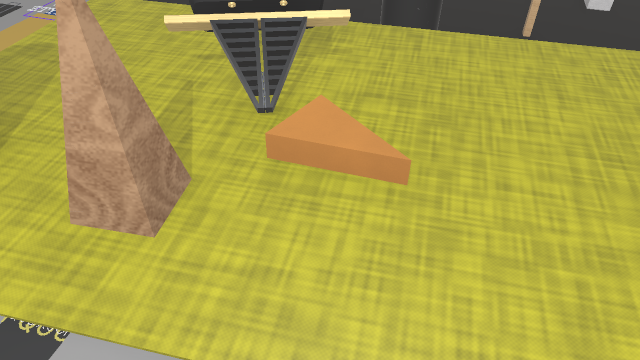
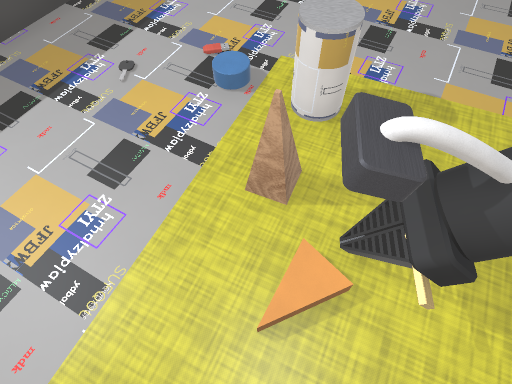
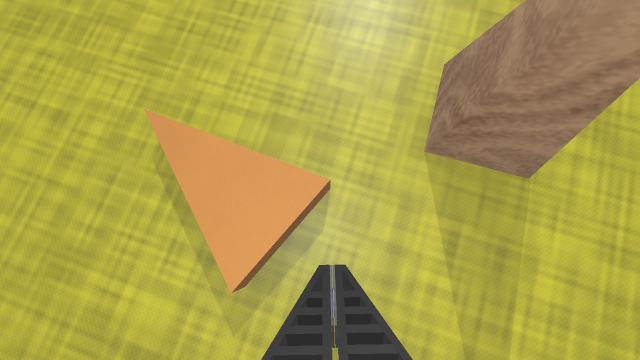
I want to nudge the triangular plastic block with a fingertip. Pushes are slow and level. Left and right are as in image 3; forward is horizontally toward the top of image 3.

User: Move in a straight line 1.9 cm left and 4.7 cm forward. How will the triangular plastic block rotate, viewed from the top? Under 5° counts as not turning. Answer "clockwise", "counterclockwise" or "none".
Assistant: counterclockwise

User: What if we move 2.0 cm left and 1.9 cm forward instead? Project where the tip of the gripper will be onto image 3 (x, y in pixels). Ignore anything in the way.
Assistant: [284, 230]
